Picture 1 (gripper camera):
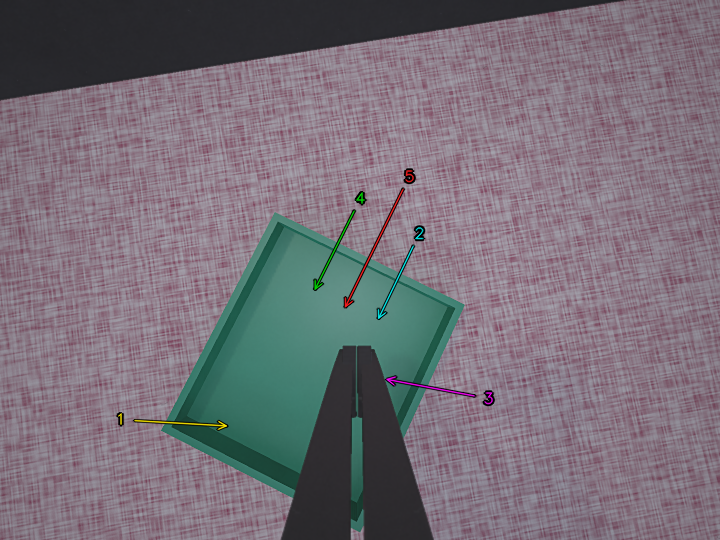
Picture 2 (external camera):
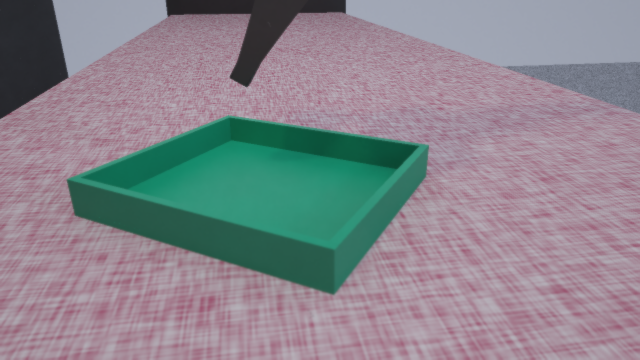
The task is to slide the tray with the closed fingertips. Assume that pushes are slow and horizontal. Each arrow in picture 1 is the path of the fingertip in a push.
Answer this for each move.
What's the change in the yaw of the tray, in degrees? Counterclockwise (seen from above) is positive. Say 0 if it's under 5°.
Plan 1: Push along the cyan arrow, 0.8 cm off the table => -10
